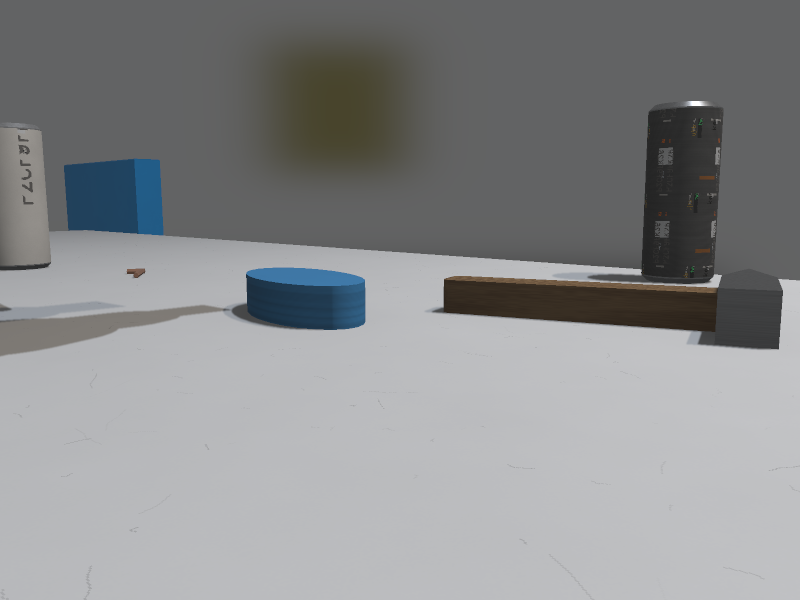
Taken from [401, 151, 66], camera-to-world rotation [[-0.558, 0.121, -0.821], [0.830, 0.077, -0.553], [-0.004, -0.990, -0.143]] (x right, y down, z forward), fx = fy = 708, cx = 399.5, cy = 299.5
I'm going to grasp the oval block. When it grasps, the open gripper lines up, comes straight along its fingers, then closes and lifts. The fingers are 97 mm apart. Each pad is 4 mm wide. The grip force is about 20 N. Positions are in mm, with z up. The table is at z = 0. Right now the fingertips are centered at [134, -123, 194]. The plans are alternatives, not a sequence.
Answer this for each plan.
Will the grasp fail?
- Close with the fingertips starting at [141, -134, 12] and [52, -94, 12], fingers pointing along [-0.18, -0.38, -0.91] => No.
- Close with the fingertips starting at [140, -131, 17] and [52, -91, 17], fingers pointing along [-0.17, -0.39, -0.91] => No.
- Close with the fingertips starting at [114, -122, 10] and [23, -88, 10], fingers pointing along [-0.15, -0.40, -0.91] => Yes.
